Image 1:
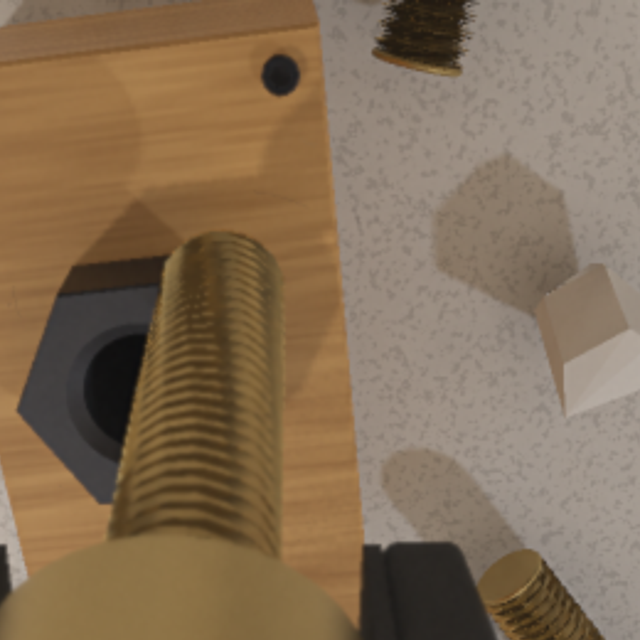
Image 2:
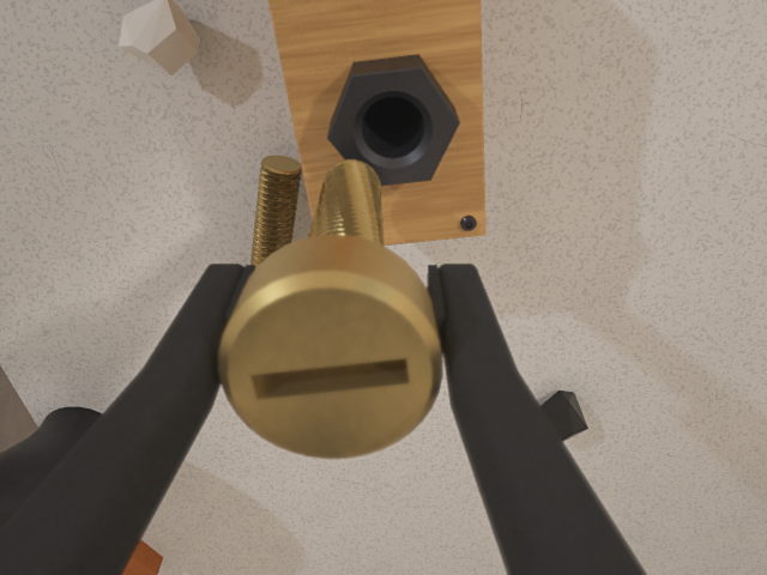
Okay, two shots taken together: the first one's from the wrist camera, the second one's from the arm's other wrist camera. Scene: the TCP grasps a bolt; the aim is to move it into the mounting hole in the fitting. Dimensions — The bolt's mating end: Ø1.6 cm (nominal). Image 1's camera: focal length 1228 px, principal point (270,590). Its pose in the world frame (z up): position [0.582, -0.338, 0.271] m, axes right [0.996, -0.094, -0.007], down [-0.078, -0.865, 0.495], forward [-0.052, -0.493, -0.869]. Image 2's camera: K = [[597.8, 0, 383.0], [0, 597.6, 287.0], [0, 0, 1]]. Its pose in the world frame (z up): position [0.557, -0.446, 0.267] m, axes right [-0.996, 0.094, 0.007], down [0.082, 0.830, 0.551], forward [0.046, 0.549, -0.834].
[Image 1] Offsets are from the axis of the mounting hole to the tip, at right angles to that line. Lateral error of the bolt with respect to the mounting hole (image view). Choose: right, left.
Right
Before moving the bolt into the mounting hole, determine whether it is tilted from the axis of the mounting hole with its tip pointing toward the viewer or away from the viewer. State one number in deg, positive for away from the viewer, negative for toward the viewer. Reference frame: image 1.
-7.7
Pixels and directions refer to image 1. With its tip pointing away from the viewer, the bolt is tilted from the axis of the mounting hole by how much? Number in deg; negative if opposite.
-7.7
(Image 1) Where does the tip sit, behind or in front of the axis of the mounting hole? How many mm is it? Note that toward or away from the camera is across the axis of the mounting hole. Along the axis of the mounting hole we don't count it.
in front, 17 mm
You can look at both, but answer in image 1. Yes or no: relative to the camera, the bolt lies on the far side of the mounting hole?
No
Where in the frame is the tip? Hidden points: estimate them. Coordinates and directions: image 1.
(222,287)
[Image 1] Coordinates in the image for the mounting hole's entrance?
(142,398)
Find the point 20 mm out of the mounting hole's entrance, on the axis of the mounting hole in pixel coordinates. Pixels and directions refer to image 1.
(126,459)
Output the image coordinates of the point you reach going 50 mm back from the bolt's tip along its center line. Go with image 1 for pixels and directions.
(198,507)
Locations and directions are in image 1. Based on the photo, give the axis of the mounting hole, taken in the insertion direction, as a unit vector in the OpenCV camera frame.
[0.01, -0.50, 0.87]
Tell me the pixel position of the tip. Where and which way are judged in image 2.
(352,187)
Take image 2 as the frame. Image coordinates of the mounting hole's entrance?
(393,131)
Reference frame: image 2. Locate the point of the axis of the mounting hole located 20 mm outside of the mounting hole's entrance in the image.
(394,160)
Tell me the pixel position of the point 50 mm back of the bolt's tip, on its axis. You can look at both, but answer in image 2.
(343,260)
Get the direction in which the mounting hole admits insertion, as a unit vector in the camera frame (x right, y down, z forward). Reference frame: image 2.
[-0.01, -0.55, 0.83]
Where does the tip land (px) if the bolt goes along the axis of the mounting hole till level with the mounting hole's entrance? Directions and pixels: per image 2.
(352,186)
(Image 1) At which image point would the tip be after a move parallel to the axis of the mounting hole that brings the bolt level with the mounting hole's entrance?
(223,284)
